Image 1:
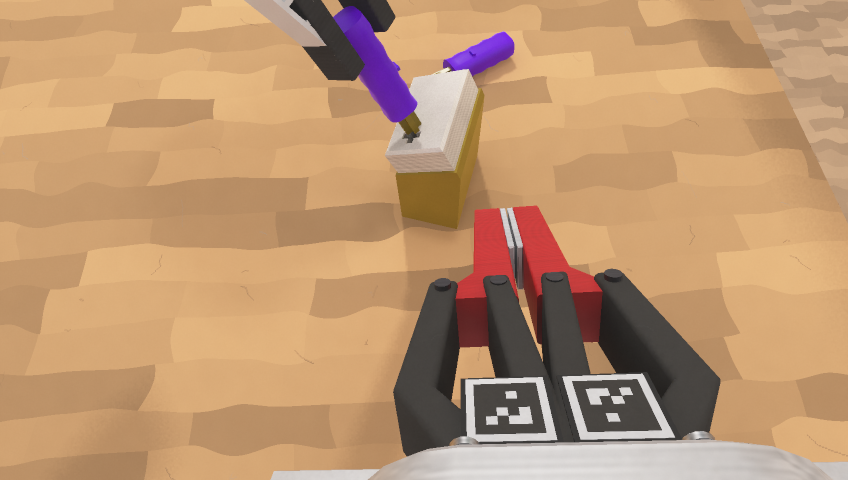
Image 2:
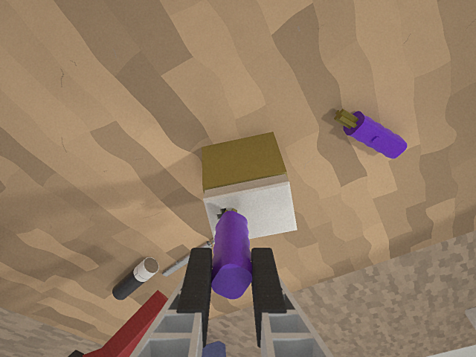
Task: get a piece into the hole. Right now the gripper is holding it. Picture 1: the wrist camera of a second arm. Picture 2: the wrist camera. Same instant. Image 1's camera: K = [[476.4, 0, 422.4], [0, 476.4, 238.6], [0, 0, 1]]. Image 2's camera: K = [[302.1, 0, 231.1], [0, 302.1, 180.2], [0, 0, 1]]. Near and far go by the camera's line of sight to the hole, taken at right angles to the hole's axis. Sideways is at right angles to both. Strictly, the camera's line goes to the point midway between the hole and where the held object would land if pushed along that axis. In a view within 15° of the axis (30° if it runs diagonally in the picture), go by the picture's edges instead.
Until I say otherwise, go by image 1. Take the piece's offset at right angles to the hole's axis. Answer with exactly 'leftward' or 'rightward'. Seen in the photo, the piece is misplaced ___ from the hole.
rightward
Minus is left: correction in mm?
-2.6 mm
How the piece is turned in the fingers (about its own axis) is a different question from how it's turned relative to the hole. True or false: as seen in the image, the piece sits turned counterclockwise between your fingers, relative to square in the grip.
False
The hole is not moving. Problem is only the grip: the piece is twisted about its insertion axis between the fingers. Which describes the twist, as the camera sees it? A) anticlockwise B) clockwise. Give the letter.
B
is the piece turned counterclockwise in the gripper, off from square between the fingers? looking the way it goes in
no
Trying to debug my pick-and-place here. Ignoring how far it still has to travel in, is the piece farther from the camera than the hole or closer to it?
Farther
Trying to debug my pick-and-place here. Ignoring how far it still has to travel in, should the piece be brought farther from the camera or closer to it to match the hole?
Closer
